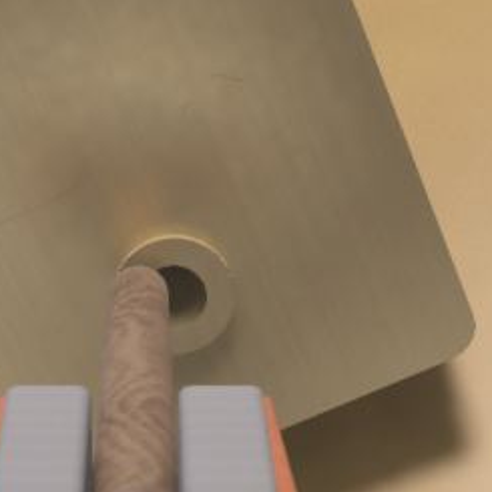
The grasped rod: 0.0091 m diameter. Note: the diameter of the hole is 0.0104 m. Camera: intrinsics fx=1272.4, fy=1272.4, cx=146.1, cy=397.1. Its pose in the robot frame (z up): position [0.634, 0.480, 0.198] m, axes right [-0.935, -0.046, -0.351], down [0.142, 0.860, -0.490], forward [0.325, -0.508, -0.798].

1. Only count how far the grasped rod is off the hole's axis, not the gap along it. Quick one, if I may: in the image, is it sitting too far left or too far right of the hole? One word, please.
left
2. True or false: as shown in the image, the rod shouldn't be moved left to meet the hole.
True
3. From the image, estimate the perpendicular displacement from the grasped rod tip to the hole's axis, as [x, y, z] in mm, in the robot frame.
[-4.6, 0.9, -3.4]
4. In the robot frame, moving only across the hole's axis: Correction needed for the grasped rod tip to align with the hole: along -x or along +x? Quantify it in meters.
-x, 0.0046 m
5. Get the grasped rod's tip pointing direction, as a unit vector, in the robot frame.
[0.25, -0.80, -0.55]
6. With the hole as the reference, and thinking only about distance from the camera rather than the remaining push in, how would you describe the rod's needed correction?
Further from the camera
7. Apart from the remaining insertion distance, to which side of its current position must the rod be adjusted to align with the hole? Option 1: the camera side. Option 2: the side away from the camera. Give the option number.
2
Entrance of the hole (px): [173, 297]
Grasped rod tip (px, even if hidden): [138, 292]
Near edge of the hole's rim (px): [173, 265]
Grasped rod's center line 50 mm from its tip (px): [136, 425]
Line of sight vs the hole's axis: 18°
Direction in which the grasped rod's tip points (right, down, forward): [0.00, -0.39, 0.92]
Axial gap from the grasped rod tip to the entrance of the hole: 0.0038 m
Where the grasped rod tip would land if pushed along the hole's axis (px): [138, 285]
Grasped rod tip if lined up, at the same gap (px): [174, 305]
